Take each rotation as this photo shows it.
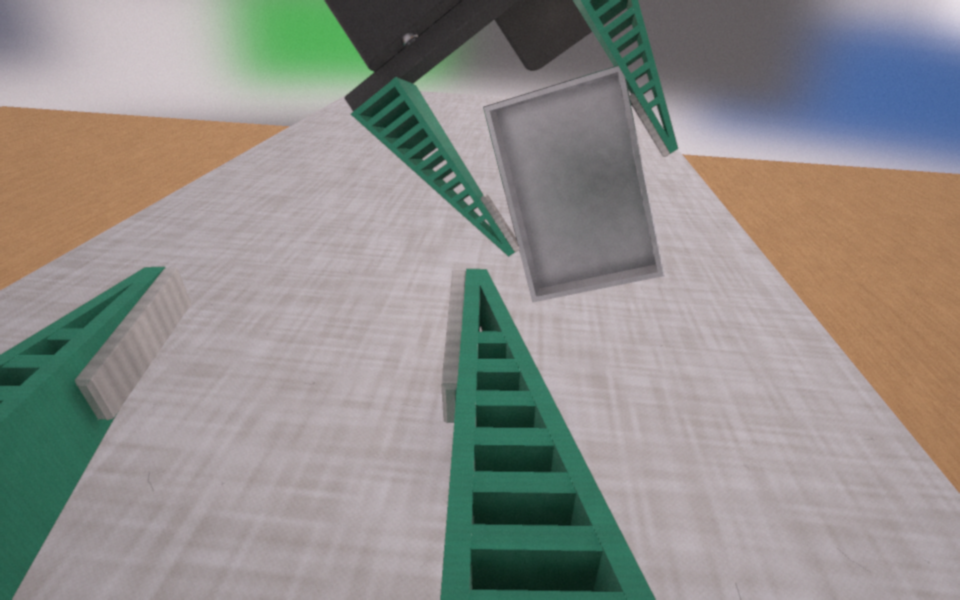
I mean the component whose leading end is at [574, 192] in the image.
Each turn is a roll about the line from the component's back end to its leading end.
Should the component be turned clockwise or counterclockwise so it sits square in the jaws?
counterclockwise
